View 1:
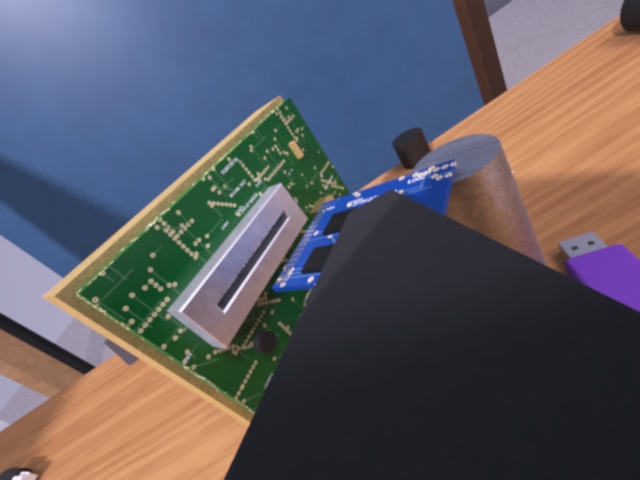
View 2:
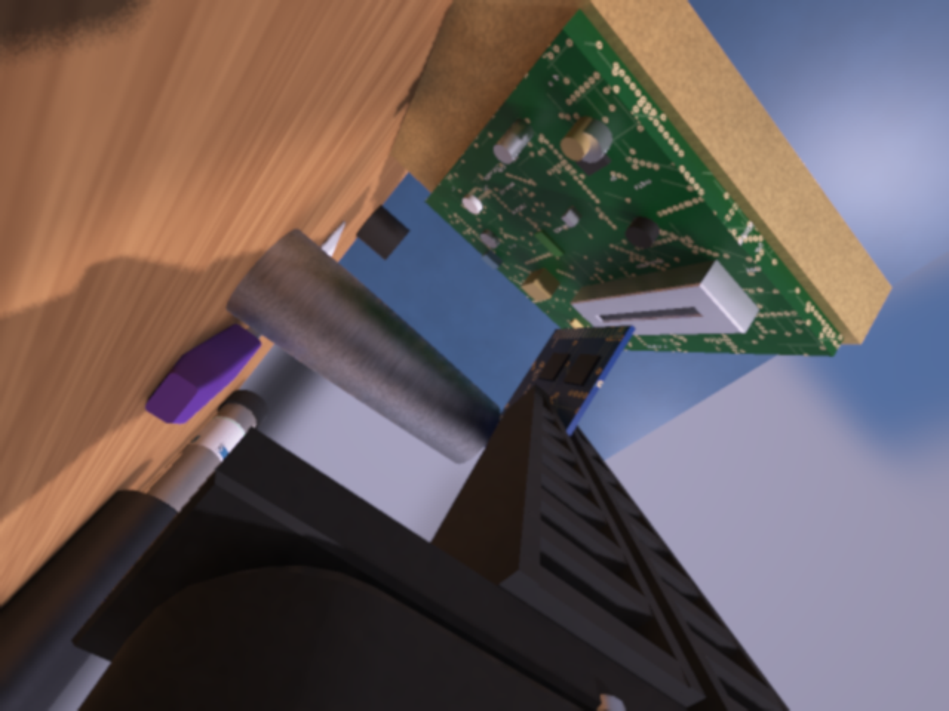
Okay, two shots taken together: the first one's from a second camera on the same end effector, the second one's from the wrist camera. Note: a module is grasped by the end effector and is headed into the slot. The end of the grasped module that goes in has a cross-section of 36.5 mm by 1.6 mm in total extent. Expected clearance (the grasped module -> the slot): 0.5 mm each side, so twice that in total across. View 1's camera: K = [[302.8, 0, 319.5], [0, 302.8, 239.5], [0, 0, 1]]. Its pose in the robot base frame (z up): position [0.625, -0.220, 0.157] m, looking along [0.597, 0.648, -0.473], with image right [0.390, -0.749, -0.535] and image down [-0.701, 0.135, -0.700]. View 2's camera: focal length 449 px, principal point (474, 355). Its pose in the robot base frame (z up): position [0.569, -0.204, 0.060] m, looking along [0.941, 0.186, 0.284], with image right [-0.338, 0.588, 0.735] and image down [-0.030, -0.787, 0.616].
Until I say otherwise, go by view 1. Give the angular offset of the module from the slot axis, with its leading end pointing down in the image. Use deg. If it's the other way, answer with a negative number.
2
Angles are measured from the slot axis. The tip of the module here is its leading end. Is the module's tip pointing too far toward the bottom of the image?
Yes
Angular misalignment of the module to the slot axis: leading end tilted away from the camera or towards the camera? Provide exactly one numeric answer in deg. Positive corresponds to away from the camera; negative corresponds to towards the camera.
2
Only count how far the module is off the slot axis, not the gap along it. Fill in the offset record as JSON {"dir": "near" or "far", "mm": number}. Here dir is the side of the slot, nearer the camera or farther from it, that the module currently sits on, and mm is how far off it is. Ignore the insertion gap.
{"dir": "far", "mm": 10.7}
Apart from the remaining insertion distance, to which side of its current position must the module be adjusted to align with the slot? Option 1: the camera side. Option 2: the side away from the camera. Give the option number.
1
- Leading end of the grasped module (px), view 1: (302, 242)
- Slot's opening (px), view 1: (257, 255)
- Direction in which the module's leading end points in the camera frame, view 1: [-0.72, 0.16, 0.67]
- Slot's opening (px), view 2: (641, 316)
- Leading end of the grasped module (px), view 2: (590, 328)
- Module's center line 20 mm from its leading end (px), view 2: (553, 386)
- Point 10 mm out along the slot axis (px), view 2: (621, 345)
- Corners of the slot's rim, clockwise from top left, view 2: (596, 316), (693, 308), (700, 315), (602, 321)
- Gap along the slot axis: 8.5 mm
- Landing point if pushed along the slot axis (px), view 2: (606, 305)
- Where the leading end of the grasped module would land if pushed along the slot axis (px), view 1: (283, 245)
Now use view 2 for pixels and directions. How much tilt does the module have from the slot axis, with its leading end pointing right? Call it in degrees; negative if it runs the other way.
-2
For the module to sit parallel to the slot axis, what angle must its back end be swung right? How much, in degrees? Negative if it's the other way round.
-2
